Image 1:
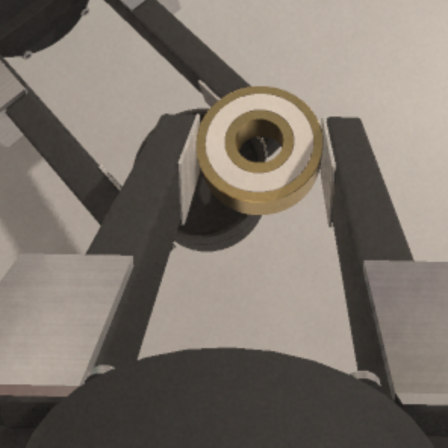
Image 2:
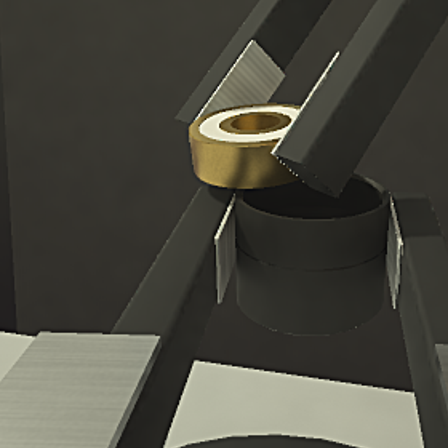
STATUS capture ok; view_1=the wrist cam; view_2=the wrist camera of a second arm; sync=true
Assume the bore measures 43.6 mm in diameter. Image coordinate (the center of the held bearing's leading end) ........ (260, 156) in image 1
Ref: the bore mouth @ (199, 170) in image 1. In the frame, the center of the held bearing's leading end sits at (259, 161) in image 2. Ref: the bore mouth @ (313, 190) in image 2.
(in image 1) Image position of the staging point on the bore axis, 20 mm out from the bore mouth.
(191, 154)
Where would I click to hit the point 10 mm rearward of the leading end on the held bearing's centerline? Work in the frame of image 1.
(259, 144)
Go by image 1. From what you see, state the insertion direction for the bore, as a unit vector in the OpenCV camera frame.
[0.00, 0.40, 0.92]
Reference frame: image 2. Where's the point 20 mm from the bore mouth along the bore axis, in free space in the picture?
(314, 128)
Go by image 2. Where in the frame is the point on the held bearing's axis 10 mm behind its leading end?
(256, 132)
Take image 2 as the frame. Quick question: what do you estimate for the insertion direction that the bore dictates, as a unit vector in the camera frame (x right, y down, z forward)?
[-0.04, 0.96, 0.29]
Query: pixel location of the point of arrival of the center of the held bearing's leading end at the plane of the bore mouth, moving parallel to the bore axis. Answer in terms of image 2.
(259, 175)
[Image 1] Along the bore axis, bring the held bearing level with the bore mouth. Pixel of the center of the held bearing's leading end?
(261, 160)
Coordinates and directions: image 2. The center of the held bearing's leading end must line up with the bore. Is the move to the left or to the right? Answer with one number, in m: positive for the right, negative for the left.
0.017
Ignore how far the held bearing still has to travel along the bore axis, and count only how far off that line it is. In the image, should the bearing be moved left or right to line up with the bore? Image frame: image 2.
Right
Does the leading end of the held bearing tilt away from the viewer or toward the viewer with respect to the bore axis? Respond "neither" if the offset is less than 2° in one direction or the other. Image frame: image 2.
Away
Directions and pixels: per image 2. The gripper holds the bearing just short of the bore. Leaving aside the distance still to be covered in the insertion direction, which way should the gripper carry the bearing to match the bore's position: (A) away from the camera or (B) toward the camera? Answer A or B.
B
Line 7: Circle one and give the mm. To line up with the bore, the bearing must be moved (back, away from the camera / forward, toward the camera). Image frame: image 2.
Forward, toward the camera, 14 mm
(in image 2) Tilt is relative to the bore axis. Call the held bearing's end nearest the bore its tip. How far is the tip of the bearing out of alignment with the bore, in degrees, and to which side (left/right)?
5 degrees, right
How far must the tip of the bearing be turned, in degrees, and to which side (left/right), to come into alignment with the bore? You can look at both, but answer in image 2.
5 degrees, left
